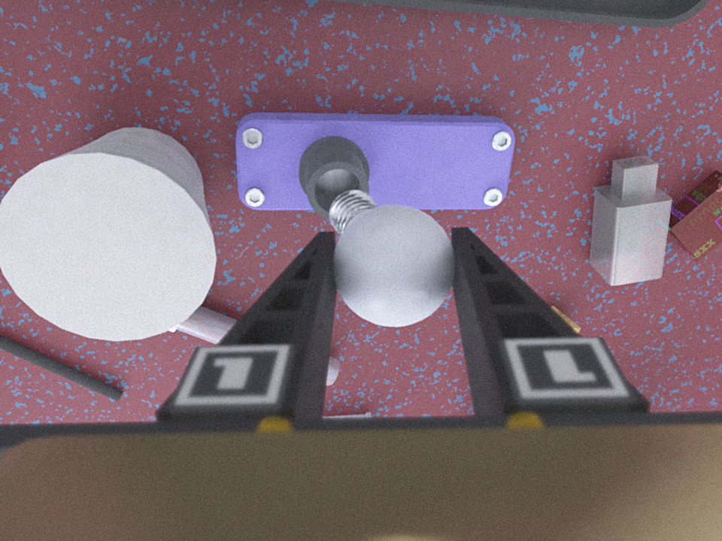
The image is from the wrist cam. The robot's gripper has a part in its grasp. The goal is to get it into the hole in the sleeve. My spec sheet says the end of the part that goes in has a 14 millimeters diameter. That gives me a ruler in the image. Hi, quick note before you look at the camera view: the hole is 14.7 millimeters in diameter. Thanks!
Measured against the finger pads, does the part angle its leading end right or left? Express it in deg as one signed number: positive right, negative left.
-22.2
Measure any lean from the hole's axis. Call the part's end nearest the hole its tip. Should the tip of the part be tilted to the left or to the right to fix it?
The tip should be tilted to the right.
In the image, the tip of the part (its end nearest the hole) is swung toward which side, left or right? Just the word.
left
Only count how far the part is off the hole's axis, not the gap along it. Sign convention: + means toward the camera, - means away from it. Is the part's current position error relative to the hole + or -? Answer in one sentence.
The error is -.
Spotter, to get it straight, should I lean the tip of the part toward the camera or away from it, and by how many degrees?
Away from the camera, 6.8°
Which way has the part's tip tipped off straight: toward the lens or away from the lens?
Toward the lens, by 6.8°.
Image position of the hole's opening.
(338, 191)
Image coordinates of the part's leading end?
(350, 210)
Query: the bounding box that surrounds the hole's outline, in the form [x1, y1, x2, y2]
[314, 169, 361, 213]
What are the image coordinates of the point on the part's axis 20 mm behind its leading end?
(376, 243)
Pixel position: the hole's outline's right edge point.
(361, 186)
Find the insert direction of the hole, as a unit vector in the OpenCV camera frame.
[-0.12, -0.48, 0.87]
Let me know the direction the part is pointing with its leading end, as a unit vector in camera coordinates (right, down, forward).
[-0.36, -0.51, 0.78]
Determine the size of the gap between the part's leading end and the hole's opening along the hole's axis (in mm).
12.5
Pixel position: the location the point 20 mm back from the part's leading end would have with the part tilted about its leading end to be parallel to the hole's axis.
(358, 240)
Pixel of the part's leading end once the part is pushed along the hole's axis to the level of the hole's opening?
(346, 193)
